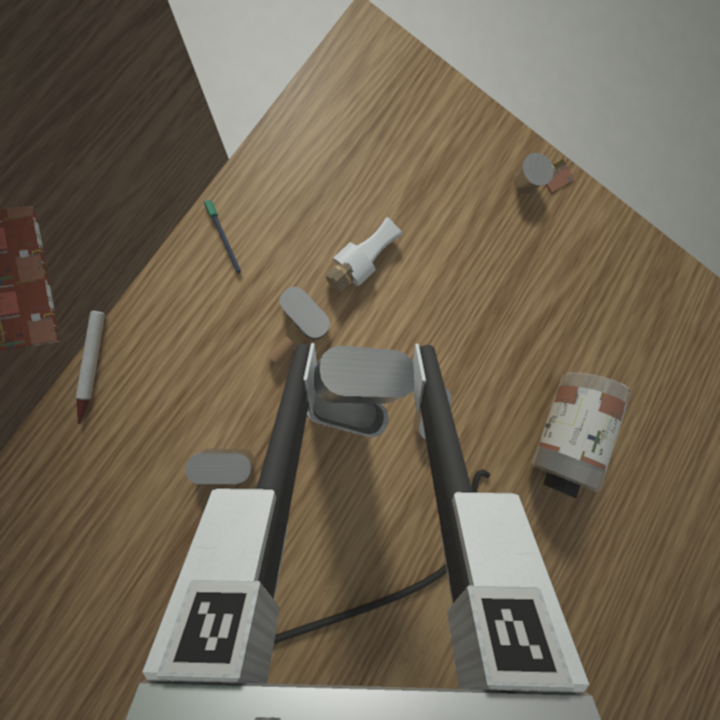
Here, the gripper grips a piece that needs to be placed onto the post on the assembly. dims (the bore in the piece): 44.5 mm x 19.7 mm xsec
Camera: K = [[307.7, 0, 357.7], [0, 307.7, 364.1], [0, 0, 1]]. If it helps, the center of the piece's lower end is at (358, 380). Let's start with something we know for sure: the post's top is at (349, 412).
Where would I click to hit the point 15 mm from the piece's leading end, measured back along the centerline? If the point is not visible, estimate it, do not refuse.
(369, 373)
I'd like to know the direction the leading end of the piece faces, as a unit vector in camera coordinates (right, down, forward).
[-0.33, 0.29, 0.90]
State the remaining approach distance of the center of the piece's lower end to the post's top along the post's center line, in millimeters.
Unclear from nearly end-on: probably 0 to 13 mm. A side view would settle it.
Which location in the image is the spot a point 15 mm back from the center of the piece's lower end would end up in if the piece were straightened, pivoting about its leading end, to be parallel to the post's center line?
(363, 380)
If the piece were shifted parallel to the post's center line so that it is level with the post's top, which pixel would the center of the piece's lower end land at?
(356, 380)
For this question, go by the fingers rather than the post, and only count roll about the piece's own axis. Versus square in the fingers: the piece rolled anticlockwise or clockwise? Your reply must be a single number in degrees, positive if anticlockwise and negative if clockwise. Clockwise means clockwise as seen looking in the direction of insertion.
3.4
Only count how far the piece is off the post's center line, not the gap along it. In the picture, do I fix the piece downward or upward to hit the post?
Fix it downward in the picture.
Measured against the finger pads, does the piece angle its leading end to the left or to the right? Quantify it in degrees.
left, 20.4°
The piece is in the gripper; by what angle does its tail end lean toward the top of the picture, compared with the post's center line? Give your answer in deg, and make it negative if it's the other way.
14.3
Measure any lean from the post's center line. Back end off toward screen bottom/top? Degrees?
Toward screen top, 14.3°
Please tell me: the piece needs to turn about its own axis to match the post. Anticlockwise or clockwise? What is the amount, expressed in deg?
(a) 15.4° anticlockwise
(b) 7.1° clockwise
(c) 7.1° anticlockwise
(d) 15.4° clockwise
d
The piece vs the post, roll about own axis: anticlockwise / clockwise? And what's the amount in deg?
anticlockwise, 15.4°
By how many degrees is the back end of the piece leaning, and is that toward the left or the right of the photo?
11.5°, toward the right.
